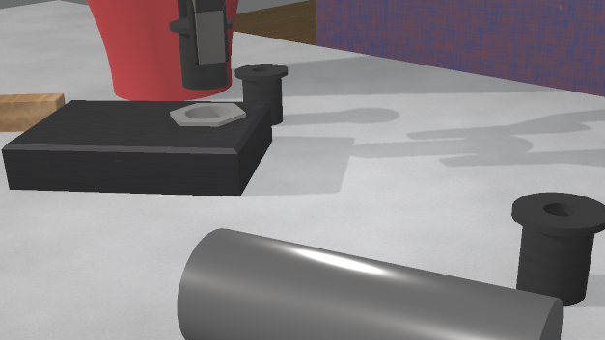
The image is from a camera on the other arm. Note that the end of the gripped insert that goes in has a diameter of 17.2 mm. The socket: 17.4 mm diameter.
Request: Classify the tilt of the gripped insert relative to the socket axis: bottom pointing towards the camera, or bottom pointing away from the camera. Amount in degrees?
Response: 0°

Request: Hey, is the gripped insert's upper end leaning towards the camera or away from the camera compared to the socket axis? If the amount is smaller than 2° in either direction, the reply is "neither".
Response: neither
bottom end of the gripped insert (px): (205, 84)
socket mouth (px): (207, 112)
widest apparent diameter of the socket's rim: 45 px
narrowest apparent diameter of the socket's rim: 12 px
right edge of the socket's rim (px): (230, 110)
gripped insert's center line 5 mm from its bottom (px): (204, 71)
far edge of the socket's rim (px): (207, 106)
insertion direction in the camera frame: [0.05, 0.90, 0.44]
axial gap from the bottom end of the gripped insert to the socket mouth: 10.8 mm
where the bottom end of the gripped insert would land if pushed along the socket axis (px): (207, 112)
